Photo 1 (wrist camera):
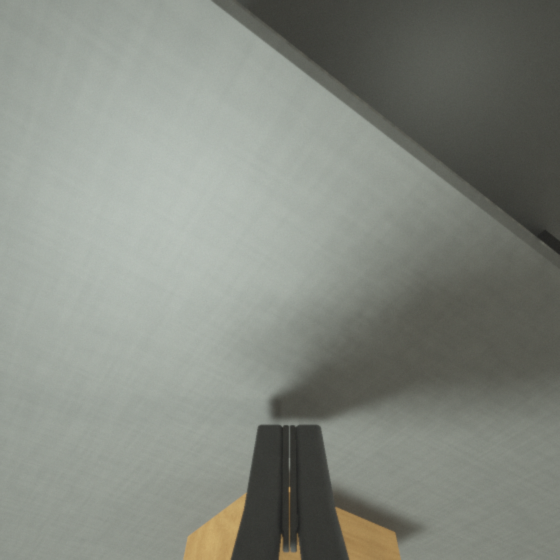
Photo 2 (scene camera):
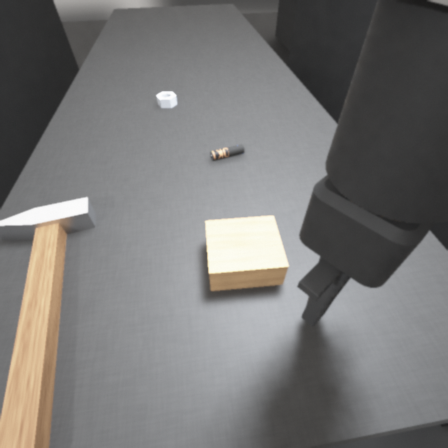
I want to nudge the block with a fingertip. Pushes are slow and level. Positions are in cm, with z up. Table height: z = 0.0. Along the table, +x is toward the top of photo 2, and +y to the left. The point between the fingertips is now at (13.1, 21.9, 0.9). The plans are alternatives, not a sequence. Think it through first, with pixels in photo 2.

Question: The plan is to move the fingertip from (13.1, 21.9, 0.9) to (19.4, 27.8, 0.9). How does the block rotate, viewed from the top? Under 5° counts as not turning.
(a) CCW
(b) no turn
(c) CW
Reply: Center of mass: (243, 251)
Path: (313, 314) to (241, 254)
The line of the push goes through the center of mass.
The fingertip meets that side 38° from head-on, so it slides along it, and the force ends up right of the center of mass.
That turns it counterclockwise.
Answer: a

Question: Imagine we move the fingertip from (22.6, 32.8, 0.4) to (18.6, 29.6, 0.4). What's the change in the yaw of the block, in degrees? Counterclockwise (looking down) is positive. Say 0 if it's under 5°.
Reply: Center of mass: (243, 251)
Path: (195, 234) to (223, 264)
Looking along the push, its line passes 2.0 cm right of the center of mass.
Pushing on the right turns it counterclockwise.
Answer: 18

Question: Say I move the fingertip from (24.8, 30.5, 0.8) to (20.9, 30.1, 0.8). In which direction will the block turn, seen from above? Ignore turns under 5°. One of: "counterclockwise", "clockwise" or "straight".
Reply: Center of mass: (243, 251)
Path: (216, 217) to (218, 244)
Looking along the push, its line passes 2.3 cm right of the center of mass.
Pushing on the right turns it counterclockwise.
Answer: counterclockwise

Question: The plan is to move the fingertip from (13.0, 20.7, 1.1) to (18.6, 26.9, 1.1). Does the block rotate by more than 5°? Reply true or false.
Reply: Center of mass: (243, 251)
Path: (327, 314) to (250, 260)
The line of the push goes through the center of mass.
The fingertip meets that side 42° from head-on, so it slides along it, and the force ends up right of the center of mass.
That turns it counterclockwise.
Answer: true

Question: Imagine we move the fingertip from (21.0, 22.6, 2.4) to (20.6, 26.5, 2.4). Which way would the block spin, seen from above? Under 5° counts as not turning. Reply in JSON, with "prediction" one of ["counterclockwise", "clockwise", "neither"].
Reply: Center of mass: (243, 251)
Path: (292, 233) to (254, 236)
Looking along the push, its line passes 1.2 cm right of the center of mass.
Pushing on the right turns it counterclockwise.
Answer: {"prediction": "counterclockwise"}

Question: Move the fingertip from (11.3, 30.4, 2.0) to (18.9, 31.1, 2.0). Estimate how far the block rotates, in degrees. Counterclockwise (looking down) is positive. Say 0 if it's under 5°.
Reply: Center of mass: (243, 251)
Path: (213, 331) to (208, 252)
Looking along the push, its line passes 3.5 cm left of the center of mass.
Pushing on the left turns it clockwise.
Answer: -36
